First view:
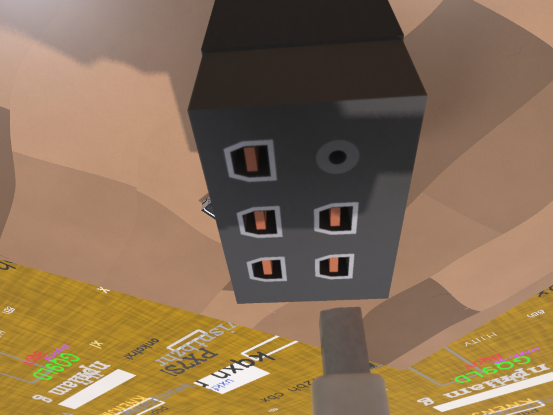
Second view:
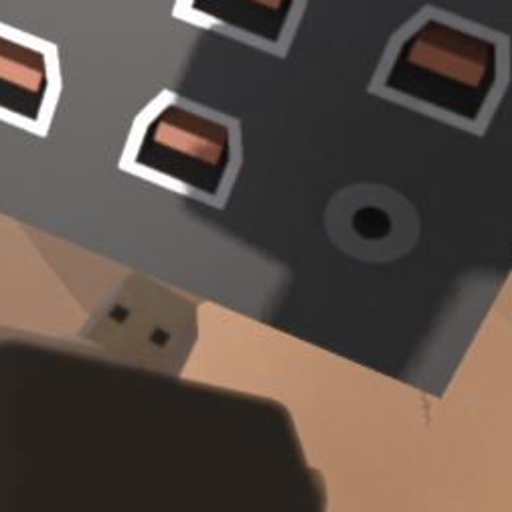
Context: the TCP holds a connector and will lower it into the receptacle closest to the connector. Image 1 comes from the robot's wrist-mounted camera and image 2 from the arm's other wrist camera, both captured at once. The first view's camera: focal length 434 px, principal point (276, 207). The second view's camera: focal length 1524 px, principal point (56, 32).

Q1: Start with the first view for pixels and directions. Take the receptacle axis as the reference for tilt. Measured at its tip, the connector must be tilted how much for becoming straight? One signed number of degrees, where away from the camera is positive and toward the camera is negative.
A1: +8°
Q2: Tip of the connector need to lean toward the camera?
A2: No
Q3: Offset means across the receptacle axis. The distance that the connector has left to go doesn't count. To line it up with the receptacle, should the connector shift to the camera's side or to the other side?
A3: the other side
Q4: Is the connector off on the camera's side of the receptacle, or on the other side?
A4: the camera's side
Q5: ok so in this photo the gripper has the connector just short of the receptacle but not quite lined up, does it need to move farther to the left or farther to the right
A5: farther to the right
